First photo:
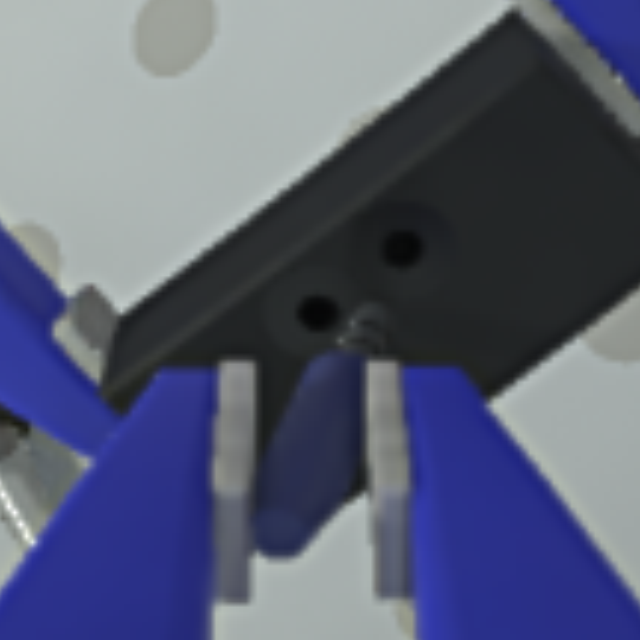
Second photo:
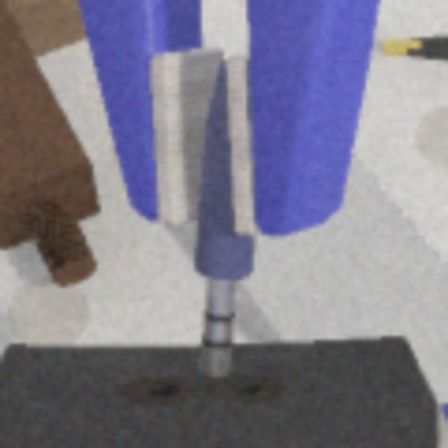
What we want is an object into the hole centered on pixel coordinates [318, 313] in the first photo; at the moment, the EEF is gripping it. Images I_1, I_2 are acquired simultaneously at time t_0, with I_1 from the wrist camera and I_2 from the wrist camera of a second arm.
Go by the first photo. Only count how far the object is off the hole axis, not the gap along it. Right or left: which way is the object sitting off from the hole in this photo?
right

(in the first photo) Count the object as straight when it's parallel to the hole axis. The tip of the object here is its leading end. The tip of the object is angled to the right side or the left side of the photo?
It is angled to the right side.

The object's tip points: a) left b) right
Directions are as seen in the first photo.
b

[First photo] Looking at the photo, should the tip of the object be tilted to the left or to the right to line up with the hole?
To the left.

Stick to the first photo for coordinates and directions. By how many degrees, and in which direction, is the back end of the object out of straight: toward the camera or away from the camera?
1.6°, toward the camera

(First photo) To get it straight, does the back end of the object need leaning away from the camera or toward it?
Away from the camera

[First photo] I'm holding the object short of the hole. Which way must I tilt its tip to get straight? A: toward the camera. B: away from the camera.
A
